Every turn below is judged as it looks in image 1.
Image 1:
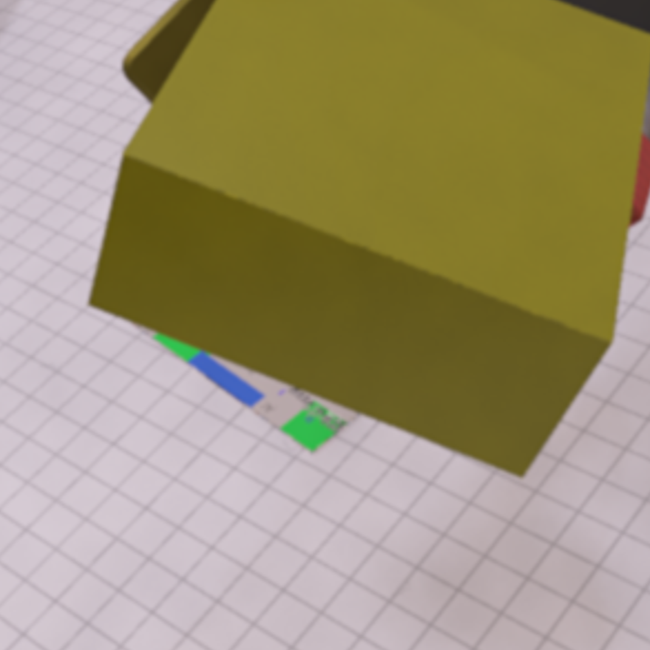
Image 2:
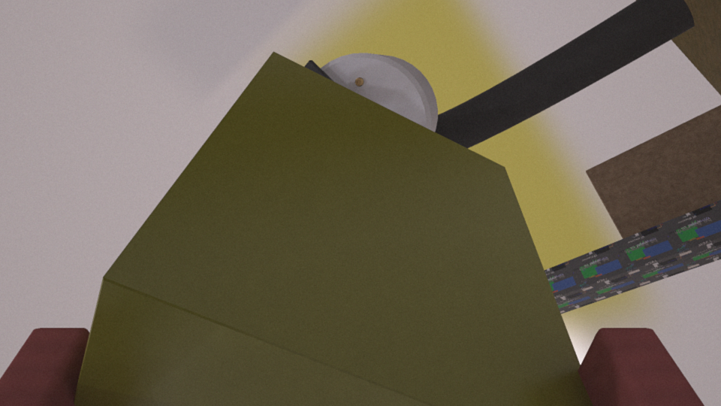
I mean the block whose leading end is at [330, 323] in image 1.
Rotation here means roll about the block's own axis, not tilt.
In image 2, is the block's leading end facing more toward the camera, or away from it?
away

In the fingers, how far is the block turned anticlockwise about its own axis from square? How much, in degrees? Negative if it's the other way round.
26
